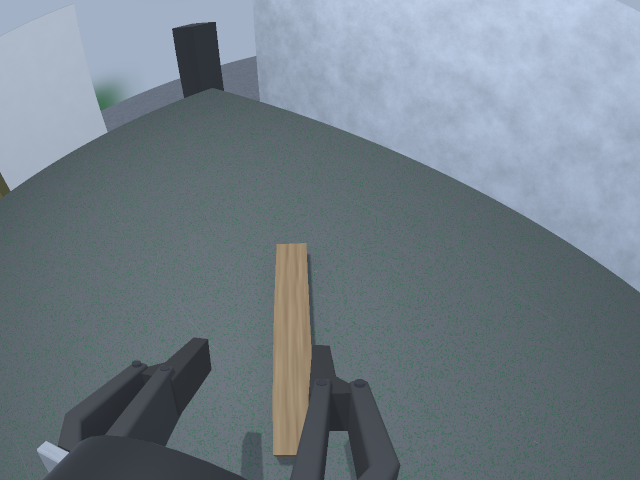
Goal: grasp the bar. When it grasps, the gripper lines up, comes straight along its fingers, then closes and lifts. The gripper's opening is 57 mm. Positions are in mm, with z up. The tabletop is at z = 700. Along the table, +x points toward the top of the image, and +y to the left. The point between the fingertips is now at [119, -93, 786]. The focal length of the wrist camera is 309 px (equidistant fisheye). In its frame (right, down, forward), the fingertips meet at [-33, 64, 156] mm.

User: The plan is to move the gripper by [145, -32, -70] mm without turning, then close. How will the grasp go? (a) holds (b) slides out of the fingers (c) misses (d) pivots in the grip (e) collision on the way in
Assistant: e

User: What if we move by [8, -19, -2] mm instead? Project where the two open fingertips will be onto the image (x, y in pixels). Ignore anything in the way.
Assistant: [244, 347] and [346, 350]

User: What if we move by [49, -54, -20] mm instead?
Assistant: [309, 304] and [393, 304]
